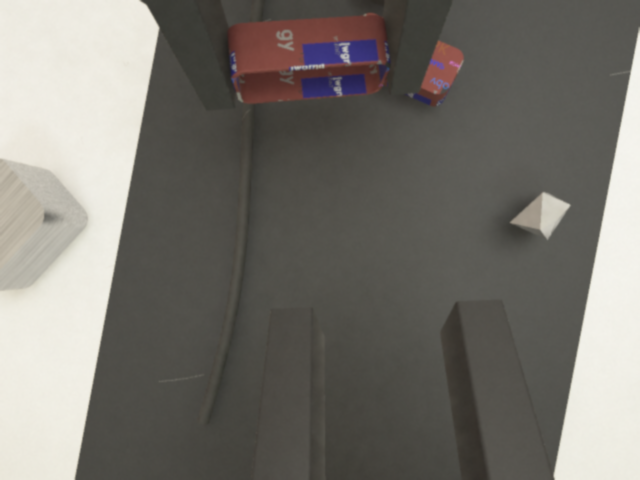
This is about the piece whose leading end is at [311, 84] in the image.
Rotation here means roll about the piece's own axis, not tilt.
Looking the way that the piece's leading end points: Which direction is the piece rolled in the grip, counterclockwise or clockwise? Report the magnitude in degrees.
counterclockwise, 5°
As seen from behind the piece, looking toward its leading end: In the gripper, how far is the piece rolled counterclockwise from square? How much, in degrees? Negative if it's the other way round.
5
